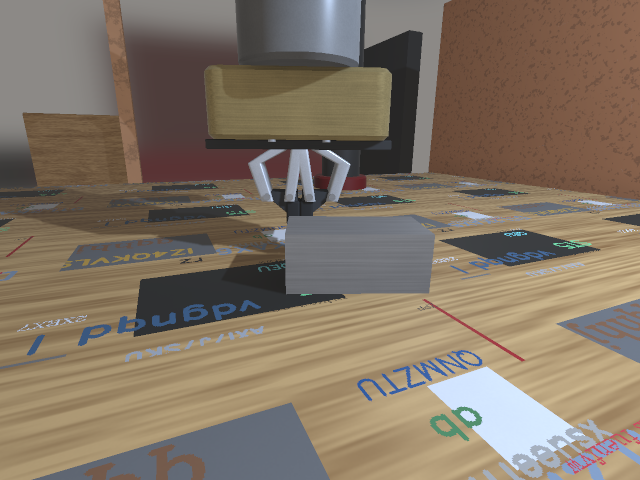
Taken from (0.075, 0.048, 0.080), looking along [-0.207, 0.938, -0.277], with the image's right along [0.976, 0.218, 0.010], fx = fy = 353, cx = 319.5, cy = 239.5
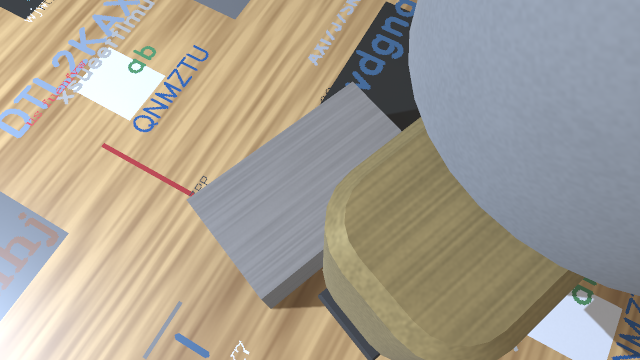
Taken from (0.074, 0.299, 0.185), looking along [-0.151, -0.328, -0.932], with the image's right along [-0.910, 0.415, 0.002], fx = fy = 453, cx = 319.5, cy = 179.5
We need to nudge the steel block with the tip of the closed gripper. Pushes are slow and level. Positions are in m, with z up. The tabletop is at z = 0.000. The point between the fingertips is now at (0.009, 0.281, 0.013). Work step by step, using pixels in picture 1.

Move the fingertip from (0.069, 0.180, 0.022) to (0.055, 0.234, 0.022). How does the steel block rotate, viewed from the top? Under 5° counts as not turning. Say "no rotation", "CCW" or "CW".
Center of mass: (353, 251)
Path: (376, 289) to (356, 247)
The line of the push goes through the center of mass.
That leaves almost no lever to turn it.
Answer: no rotation
